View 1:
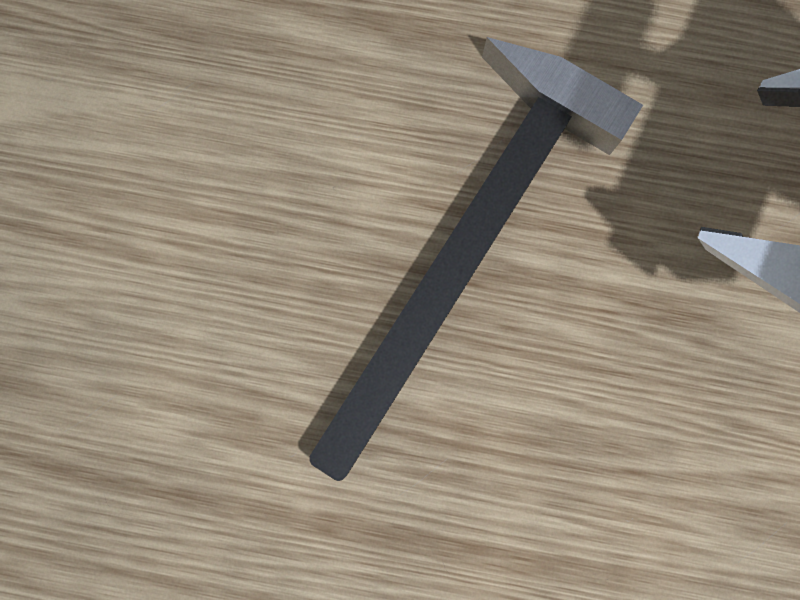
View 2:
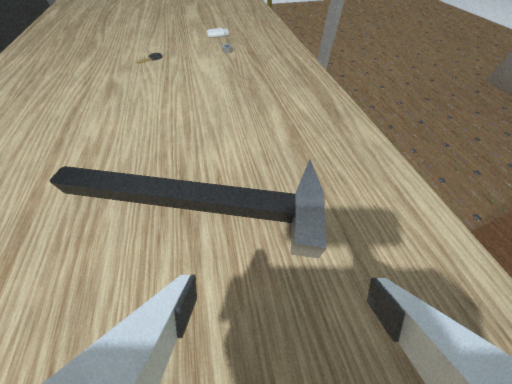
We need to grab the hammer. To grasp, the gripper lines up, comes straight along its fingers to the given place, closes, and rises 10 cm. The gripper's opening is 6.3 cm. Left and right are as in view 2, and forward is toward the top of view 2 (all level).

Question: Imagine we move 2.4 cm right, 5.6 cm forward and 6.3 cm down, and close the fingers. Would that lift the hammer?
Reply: Yes.

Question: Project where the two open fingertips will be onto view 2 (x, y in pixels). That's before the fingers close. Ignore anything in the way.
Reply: [257, 224] and [340, 225]

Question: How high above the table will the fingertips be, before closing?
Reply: 1.3 cm
